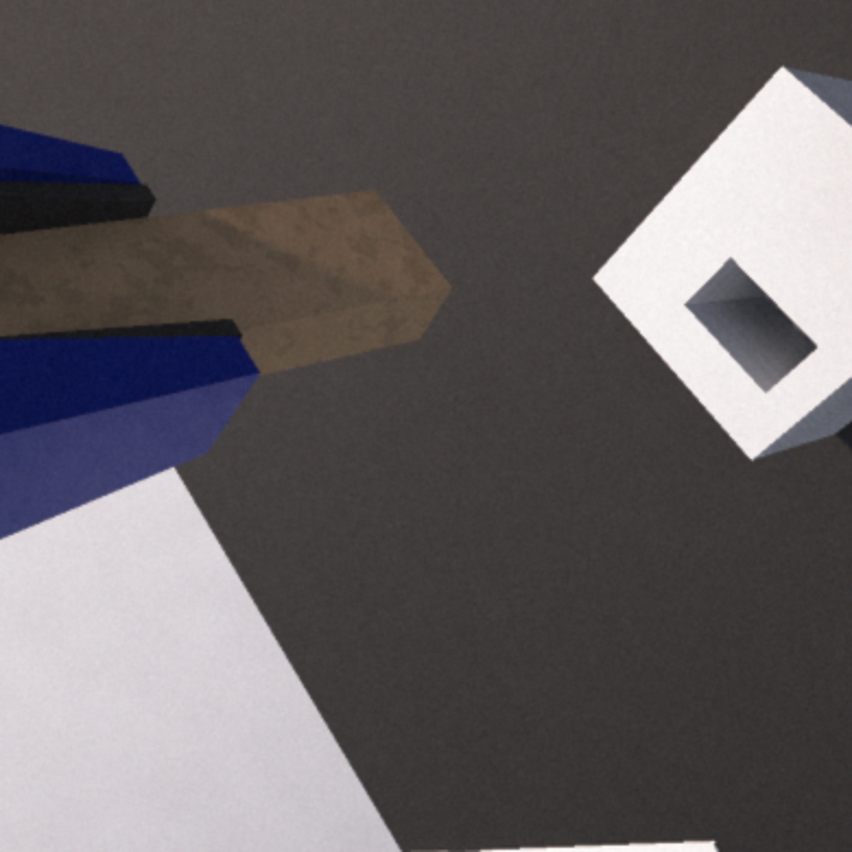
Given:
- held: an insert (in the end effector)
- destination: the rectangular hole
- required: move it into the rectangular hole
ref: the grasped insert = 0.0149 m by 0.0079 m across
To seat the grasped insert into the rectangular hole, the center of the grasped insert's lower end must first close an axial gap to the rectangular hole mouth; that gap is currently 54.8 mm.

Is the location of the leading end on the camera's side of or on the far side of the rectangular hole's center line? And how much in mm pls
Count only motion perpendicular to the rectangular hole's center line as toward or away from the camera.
far side, 11 mm
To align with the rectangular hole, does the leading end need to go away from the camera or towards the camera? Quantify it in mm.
towards, 11 mm
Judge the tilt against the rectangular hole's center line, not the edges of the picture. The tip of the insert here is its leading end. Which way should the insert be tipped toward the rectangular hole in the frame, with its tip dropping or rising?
dropping
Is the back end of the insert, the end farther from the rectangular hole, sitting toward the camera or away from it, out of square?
Away from it
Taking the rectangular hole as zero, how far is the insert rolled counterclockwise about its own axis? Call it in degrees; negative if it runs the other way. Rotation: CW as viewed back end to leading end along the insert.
0
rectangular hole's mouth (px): (748, 324)
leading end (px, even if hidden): (402, 263)
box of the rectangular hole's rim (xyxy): [683, 256, 819, 394]
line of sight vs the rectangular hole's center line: 26 degrees
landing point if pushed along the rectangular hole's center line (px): (667, 252)
